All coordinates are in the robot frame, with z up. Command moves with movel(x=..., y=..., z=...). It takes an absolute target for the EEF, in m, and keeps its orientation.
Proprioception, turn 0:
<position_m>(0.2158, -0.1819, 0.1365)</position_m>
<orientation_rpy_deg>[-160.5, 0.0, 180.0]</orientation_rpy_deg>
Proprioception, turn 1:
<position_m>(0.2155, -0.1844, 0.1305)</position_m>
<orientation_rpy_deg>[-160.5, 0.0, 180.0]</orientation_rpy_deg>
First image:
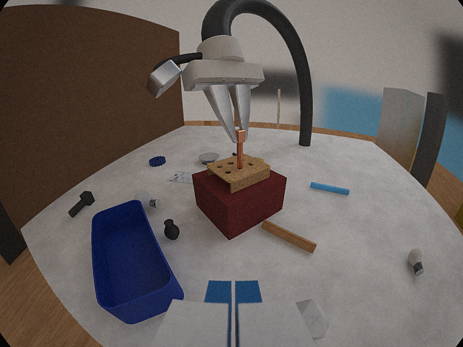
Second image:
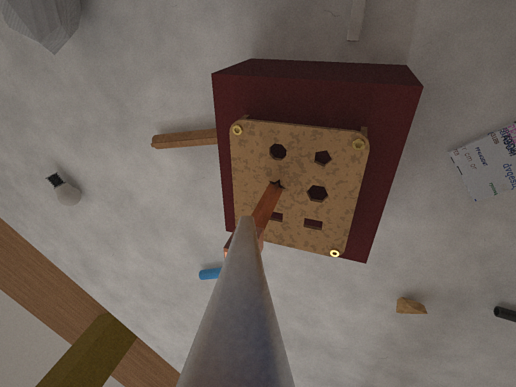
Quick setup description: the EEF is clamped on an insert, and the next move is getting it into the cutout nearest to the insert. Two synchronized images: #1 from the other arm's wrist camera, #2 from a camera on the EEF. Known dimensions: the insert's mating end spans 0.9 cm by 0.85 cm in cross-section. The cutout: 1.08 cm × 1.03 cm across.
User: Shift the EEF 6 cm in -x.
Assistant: movel(x=0.1555, y=-0.1844, z=0.1305)
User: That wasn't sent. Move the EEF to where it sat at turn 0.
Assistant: movel(x=0.2158, y=-0.1819, z=0.1365)
